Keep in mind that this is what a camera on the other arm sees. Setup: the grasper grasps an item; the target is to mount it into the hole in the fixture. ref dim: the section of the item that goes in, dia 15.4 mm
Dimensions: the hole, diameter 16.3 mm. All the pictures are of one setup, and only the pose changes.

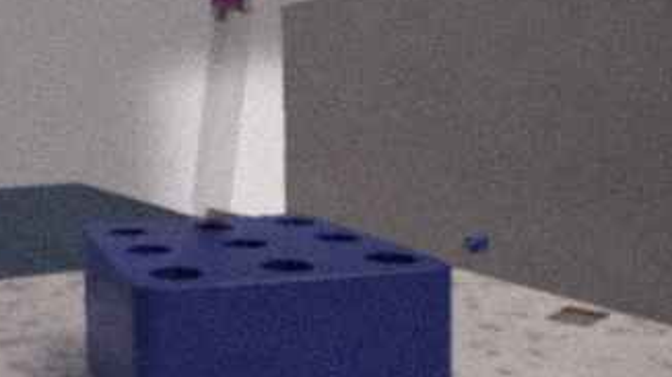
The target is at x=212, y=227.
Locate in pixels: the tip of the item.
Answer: x=209, y=222

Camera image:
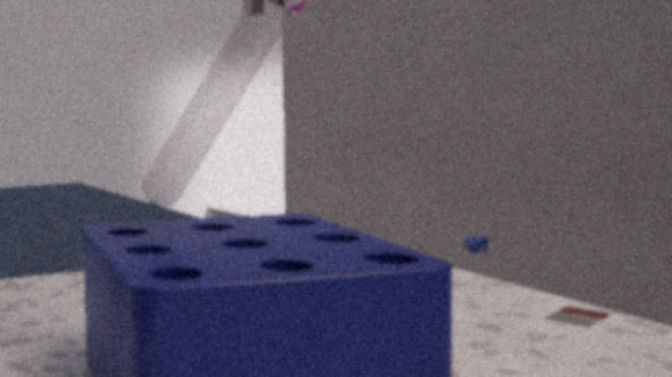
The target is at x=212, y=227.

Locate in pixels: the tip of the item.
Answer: x=153, y=203

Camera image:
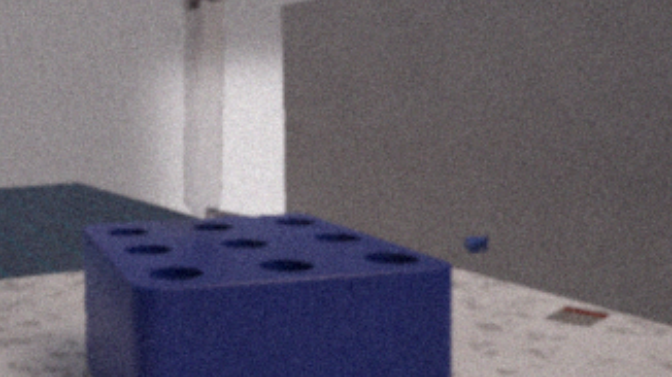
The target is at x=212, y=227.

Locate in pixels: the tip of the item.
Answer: x=202, y=215

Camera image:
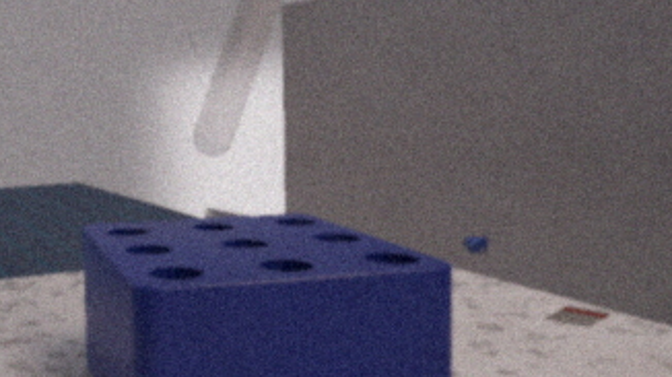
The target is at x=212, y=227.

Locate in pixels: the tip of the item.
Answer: x=206, y=155

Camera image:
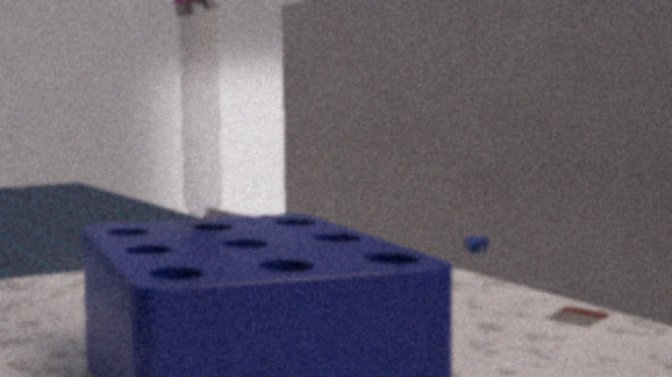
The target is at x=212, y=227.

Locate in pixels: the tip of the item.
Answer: x=203, y=218

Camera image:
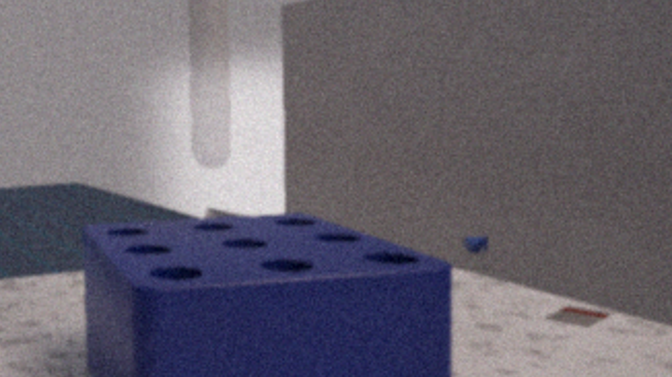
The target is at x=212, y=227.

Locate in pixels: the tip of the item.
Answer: x=211, y=167

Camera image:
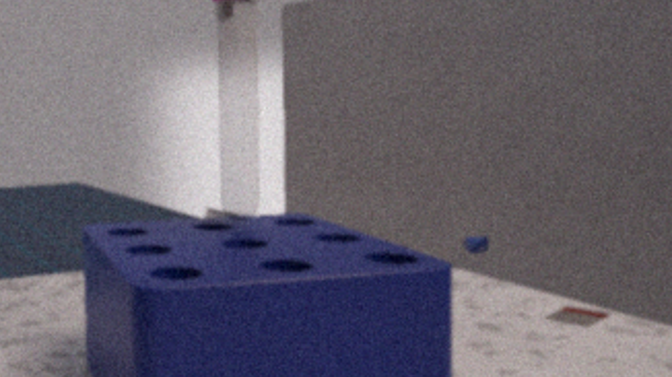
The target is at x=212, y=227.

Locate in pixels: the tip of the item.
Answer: x=240, y=219

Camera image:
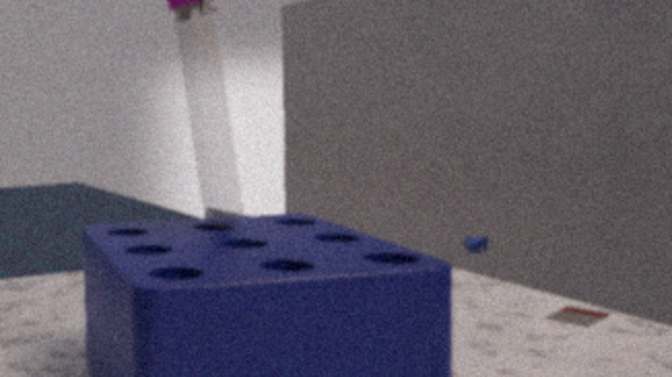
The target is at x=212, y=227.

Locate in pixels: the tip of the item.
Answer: x=226, y=227
